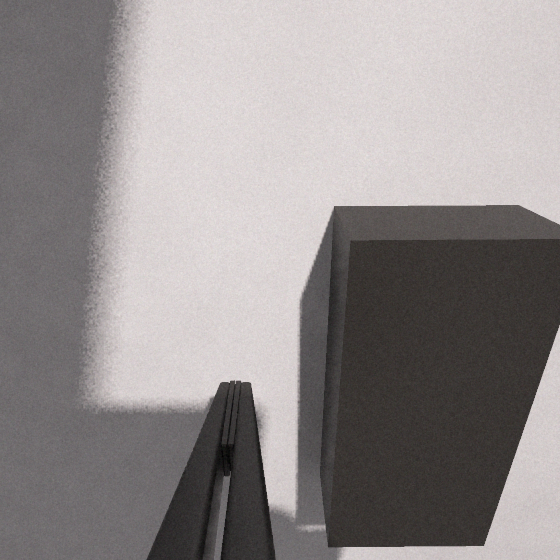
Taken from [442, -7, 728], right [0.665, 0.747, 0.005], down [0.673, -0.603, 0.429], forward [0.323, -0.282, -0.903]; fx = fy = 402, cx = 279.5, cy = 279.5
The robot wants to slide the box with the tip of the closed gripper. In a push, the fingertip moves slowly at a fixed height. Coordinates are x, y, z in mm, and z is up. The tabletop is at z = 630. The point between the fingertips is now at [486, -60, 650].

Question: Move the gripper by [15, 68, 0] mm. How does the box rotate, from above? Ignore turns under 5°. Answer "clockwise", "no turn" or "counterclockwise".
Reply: clockwise

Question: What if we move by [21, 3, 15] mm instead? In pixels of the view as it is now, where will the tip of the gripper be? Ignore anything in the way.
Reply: [304, 487]

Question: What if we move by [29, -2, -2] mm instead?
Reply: [304, 454]
